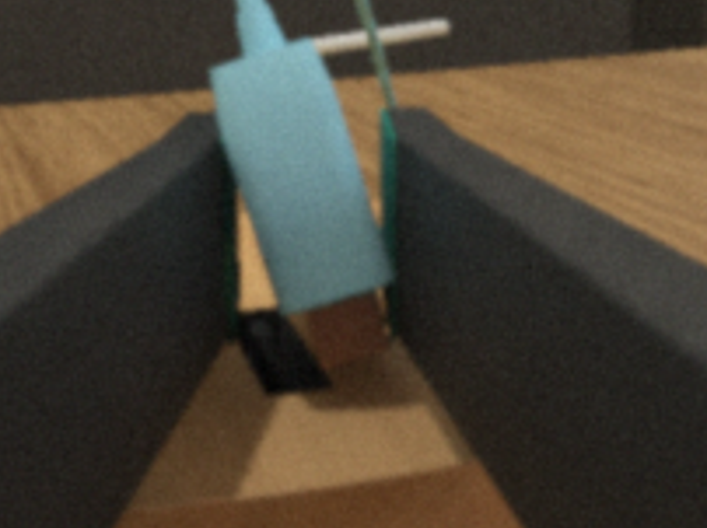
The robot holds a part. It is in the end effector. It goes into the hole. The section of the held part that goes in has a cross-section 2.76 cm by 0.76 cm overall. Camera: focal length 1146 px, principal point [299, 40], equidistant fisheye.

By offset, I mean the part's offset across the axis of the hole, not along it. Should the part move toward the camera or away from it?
away
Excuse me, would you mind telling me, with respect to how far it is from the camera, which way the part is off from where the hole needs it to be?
Too near the camera
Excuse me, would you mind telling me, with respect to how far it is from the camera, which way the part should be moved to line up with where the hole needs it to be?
Farther from the camera
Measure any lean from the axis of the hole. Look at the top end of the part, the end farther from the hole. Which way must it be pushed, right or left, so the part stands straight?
Right
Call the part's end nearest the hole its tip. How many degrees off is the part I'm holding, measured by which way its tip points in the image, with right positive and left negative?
16°
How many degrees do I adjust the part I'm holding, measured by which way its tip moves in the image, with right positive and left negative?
-16°
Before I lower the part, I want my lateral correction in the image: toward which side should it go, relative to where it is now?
The left.
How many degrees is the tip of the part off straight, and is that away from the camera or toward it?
10°, toward the camera
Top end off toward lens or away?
away
